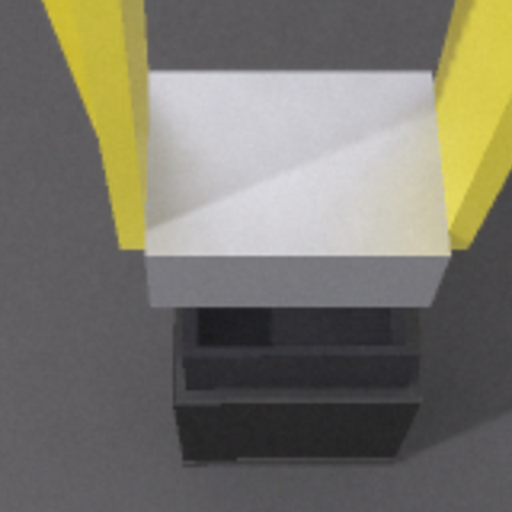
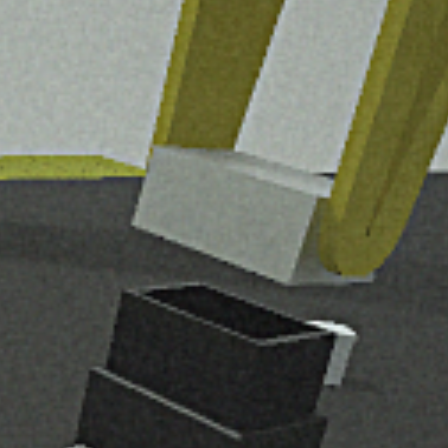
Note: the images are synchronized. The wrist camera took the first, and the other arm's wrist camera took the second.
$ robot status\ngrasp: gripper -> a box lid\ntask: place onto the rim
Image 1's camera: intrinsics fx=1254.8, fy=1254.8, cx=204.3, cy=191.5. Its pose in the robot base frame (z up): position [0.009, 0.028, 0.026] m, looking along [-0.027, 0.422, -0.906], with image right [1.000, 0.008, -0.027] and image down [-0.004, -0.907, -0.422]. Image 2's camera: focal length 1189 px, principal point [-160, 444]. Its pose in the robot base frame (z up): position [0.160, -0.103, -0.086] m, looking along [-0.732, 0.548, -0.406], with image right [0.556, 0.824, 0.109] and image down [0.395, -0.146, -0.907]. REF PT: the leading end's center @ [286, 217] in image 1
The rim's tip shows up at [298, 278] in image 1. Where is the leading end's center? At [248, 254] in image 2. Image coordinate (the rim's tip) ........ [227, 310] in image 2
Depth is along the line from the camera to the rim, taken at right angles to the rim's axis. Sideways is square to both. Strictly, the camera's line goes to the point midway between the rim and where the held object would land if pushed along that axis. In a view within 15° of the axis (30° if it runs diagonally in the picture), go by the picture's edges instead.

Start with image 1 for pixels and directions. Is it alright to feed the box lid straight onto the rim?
No. Swing the box lid's top 3 degrees toward the viewer, pivoting on its leading end. Move the box lid 0.3 cm to the right and 0.5 cm toward the viewer. Then push it straight on.

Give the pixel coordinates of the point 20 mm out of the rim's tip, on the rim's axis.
[305, 225]

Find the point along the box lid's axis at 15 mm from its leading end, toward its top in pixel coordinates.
[293, 166]

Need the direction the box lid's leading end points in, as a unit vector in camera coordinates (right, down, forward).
[0.00, 0.47, 0.88]

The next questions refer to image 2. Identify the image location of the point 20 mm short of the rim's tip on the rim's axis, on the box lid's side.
[252, 213]

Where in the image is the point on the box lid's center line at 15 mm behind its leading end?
[272, 180]

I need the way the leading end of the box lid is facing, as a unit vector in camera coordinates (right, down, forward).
[-0.17, 0.90, 0.39]

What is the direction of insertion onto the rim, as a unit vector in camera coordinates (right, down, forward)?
[-0.11, 0.91, 0.41]

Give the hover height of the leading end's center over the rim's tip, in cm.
1.1 cm

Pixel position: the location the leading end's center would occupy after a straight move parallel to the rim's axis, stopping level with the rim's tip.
[235, 305]

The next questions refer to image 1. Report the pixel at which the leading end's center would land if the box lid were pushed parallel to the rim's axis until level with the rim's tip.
[284, 246]
